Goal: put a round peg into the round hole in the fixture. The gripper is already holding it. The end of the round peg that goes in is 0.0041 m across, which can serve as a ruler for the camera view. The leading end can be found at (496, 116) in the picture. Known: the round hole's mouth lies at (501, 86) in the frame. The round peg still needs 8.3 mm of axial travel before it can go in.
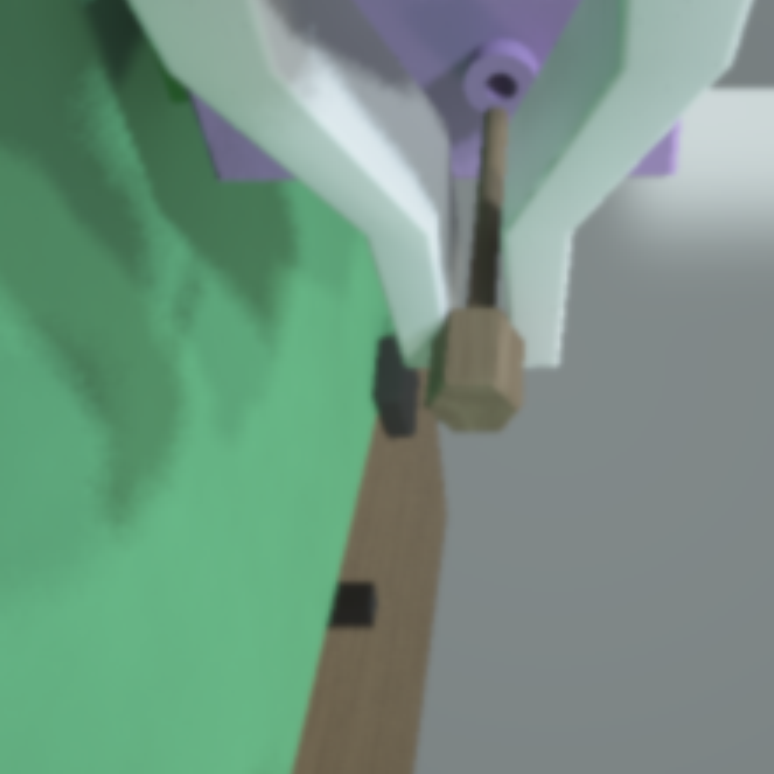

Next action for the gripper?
It's lined up and straight, so push it straight in.
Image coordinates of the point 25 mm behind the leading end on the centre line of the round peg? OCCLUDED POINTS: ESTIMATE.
(488, 219)
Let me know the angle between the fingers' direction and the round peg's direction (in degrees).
90
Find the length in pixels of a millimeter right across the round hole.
6.0
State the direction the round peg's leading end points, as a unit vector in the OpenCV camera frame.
[0.01, -0.76, 0.65]
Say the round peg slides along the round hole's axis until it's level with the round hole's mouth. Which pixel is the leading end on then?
(498, 86)
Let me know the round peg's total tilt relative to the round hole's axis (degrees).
0
